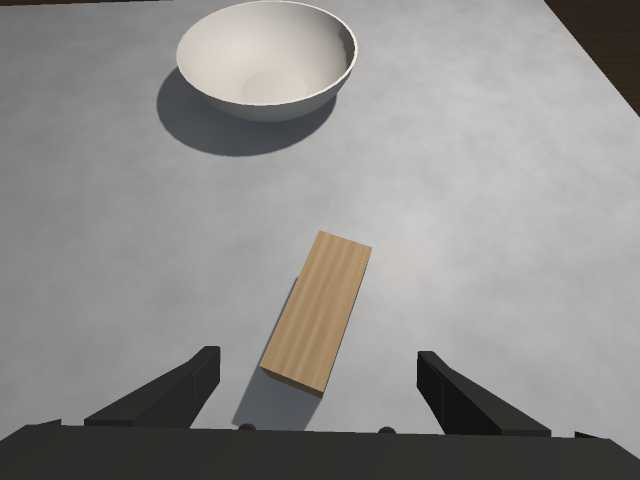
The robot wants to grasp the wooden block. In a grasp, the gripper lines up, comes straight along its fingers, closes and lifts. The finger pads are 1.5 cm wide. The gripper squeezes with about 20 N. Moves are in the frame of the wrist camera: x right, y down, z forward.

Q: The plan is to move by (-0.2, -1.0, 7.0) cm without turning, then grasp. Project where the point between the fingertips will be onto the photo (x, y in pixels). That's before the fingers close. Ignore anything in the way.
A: (316, 313)

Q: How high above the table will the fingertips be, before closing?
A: 4.5 cm

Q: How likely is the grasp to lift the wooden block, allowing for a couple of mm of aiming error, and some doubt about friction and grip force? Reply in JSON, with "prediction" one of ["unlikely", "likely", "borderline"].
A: {"prediction": "borderline"}
